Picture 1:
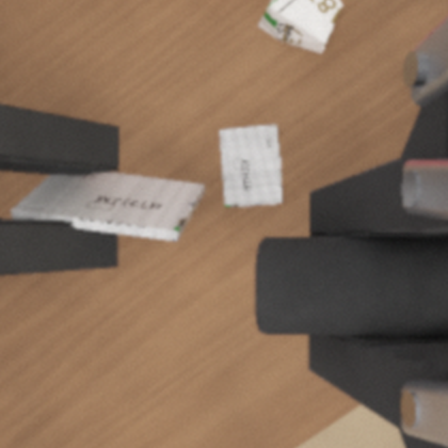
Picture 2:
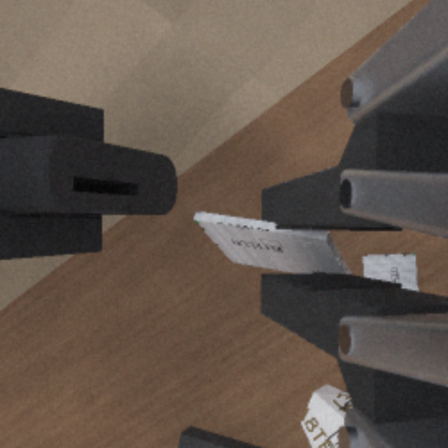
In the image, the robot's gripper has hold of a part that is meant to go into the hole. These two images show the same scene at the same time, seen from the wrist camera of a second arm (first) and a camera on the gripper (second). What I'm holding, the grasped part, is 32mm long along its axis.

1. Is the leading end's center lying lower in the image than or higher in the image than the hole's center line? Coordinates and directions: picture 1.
higher
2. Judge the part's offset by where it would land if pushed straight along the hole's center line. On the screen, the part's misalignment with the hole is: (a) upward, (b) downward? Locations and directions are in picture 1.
(a) upward
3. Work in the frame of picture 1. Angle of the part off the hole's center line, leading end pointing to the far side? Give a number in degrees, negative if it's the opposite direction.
4
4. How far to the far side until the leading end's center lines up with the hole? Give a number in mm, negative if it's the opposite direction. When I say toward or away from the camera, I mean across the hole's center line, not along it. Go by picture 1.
-15.8
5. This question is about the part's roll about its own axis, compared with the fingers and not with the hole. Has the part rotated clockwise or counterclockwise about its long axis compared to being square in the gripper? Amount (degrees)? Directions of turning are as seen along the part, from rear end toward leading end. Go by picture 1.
27° clockwise
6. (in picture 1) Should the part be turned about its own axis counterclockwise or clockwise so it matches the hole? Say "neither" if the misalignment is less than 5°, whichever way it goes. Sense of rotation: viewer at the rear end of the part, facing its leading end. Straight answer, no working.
counterclockwise
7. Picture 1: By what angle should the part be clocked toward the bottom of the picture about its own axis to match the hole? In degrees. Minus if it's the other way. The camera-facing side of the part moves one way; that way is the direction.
-26
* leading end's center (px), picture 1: (192, 211)
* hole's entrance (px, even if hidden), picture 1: (273, 270)
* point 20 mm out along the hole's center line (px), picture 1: (165, 269)
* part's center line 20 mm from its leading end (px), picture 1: (95, 198)
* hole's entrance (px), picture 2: (109, 187)
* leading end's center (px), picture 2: (215, 238)
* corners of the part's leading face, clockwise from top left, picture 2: (195, 211), (234, 254), (232, 262), (192, 219)
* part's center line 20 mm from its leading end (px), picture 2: (291, 250)
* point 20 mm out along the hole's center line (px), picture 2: (187, 186)
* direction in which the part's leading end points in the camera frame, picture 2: [-0.91, -0.13, 0.39]
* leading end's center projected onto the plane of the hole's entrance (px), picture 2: (145, 236)
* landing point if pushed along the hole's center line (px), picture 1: (285, 211)
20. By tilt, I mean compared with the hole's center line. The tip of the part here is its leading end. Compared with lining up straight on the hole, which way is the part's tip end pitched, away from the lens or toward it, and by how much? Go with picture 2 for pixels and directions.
Away from the lens, 4°
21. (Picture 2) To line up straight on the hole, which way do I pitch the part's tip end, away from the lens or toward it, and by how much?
Toward the lens, 4°
